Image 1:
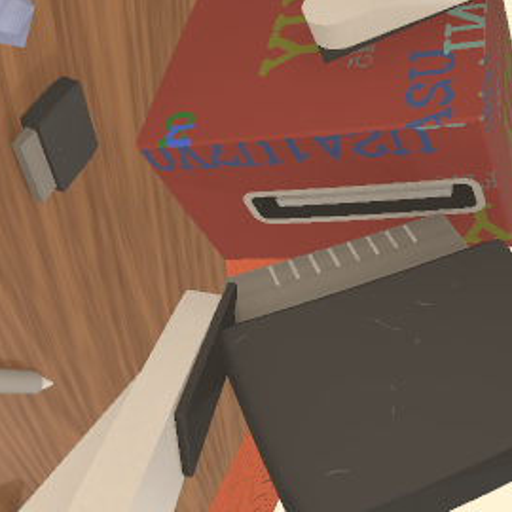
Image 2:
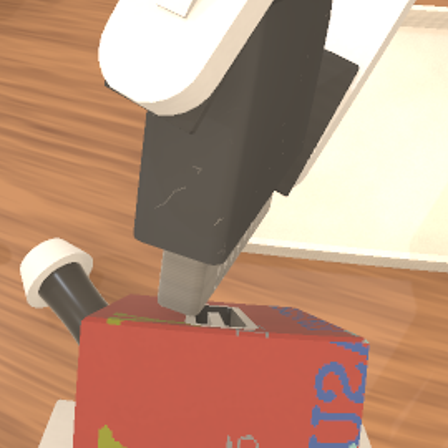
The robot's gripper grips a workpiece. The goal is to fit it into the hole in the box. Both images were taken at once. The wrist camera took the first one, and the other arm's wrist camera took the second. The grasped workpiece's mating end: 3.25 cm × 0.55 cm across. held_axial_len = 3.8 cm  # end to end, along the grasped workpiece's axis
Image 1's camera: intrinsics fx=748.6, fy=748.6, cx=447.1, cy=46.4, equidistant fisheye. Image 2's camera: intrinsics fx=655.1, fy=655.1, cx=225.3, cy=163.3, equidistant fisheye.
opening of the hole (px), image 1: (360, 203)
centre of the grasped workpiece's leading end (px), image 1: (337, 257)
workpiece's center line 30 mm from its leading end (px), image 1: (443, 430)
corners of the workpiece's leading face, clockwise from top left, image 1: (221, 277), (444, 209), (441, 236), (226, 304)
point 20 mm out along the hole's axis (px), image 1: (342, 330)
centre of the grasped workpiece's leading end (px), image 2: (220, 249)
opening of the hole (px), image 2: (216, 314)
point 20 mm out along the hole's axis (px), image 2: (229, 168)
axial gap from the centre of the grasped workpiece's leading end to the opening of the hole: 9 mm
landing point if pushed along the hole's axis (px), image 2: (215, 313)
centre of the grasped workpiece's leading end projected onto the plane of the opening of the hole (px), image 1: (346, 204)
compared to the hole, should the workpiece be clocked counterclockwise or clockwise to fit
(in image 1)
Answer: counterclockwise
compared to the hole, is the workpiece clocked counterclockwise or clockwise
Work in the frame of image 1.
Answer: clockwise
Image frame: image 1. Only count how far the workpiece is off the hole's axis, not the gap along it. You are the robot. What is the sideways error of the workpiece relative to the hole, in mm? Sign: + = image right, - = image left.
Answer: -2 mm
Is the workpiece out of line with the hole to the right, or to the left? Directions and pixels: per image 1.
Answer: left
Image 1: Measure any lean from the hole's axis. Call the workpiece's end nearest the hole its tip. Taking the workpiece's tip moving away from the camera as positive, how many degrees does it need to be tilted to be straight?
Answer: -17°
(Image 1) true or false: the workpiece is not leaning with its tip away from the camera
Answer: false
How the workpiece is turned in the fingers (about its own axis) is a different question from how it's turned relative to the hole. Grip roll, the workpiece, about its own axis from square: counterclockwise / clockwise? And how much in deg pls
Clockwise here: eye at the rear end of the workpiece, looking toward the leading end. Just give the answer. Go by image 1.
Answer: counterclockwise, 4°
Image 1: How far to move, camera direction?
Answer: 1 mm toward the camera.
